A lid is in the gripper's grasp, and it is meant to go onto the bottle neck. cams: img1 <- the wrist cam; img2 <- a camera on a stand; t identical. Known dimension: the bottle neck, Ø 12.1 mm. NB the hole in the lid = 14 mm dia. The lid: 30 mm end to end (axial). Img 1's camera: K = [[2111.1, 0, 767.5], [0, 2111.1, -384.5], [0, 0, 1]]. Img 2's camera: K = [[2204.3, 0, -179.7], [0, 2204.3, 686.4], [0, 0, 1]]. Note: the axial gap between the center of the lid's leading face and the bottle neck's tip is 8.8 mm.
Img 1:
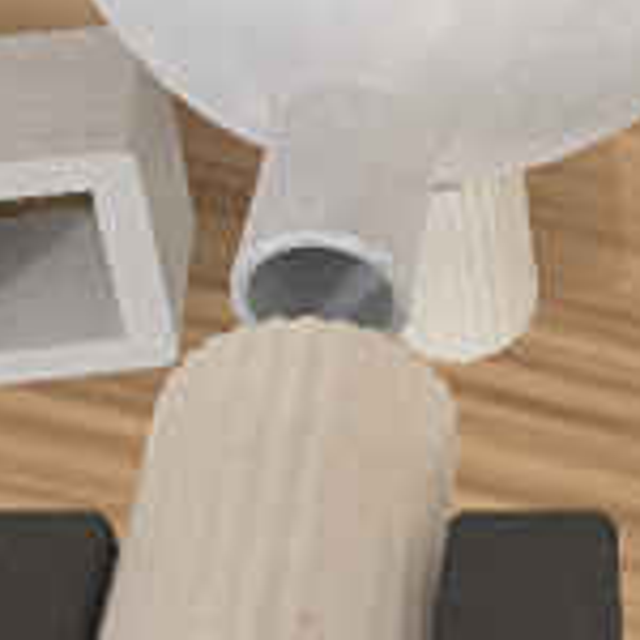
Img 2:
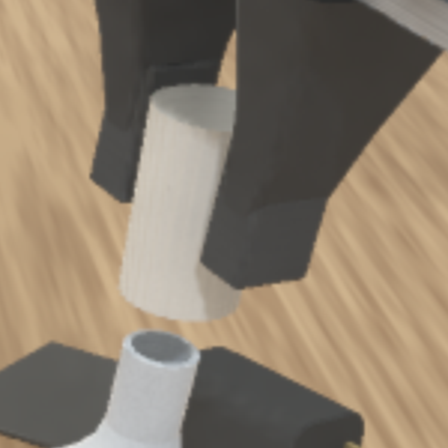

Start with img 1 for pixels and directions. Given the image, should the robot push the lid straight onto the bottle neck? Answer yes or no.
No. Swing the lid's back end 2° left and 2° farther from the camera, pivoting on its leading end. Shift the lid 1.0 mm left and 1.1 mm closer to the camera. Then slide it straight on.
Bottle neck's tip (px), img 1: [320, 299]
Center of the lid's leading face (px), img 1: [308, 423]
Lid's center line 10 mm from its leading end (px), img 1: [284, 562]
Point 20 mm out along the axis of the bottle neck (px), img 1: [257, 569]
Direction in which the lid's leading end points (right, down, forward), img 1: [-0.05, -0.48, 0.88]
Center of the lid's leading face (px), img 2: [178, 294]
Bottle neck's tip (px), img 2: [162, 347]
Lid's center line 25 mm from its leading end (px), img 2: [208, 139]
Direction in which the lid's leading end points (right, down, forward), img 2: [-0.08, 0.81, 0.58]
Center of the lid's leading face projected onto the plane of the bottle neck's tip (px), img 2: [166, 344]
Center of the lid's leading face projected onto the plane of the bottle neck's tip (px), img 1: [333, 313]
